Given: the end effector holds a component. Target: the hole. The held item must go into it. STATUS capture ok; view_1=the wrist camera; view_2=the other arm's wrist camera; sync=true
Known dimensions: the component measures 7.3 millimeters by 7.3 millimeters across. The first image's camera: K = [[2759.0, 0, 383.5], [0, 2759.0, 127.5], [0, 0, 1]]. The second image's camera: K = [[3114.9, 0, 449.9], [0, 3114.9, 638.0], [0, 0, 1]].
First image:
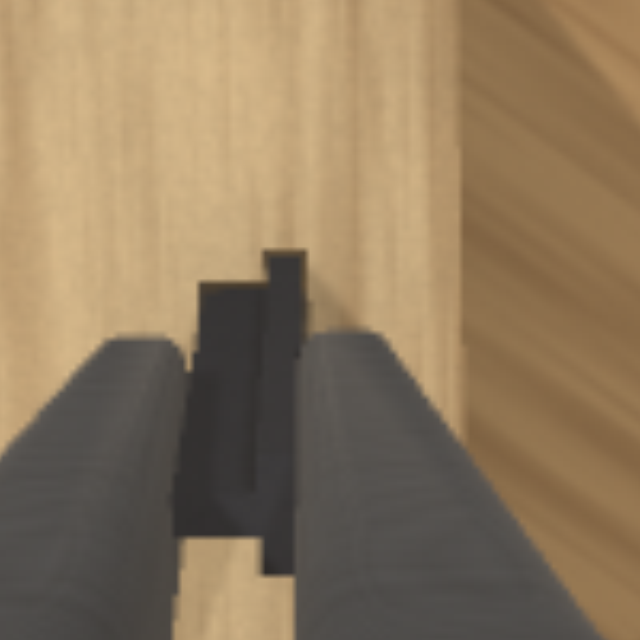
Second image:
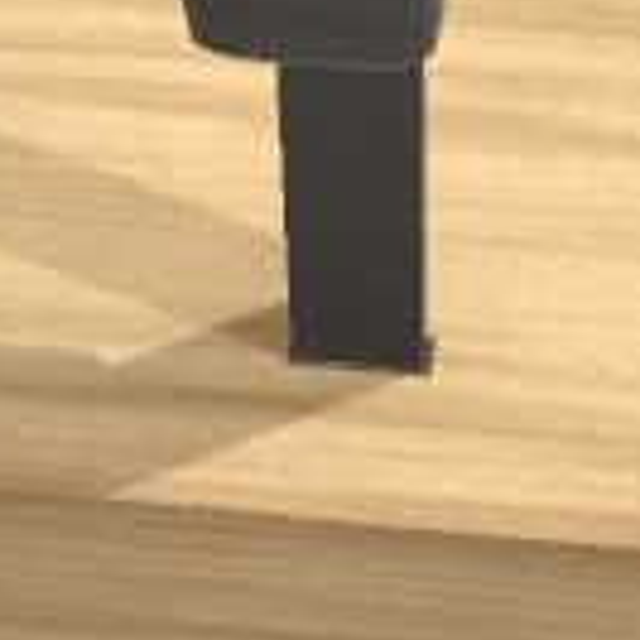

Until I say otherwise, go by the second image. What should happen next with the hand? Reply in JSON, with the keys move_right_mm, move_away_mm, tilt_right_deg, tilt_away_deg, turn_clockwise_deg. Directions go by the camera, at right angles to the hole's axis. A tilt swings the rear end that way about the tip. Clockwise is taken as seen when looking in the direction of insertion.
{"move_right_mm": 0.1, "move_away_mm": 0.0, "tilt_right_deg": 0, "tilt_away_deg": 0, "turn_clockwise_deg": 0}
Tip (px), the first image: (253, 305)
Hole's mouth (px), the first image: (253, 303)
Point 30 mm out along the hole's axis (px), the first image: (243, 431)
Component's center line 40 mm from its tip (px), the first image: (237, 481)
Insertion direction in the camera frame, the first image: [-0.02, -0.21, 0.98]
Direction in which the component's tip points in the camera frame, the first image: [-0.02, -0.20, 0.98]
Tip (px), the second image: (366, 318)
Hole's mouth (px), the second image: (367, 320)
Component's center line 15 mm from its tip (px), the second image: (360, 110)
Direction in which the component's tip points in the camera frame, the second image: [0.00, 0.65, 0.76]
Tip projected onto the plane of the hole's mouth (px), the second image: (366, 320)
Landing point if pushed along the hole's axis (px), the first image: (253, 304)
